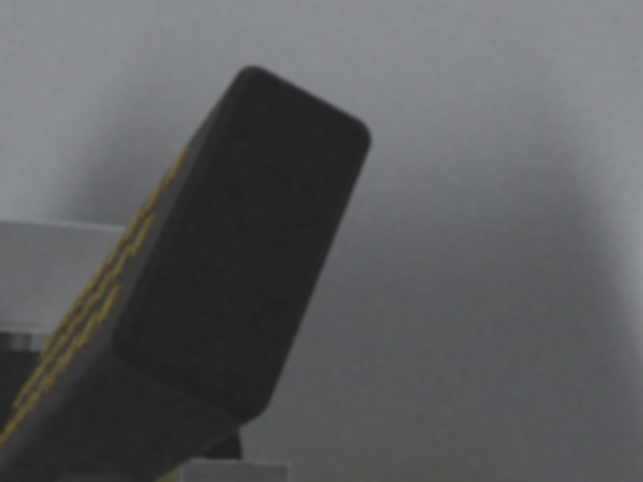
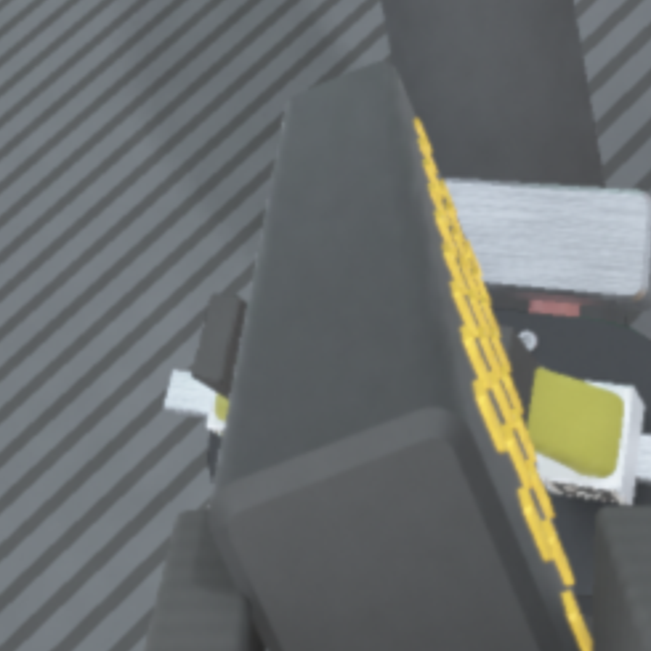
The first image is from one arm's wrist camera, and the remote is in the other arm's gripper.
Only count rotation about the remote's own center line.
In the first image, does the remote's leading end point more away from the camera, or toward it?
Toward

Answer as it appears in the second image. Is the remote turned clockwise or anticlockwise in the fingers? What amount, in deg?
21.9 degrees anticlockwise
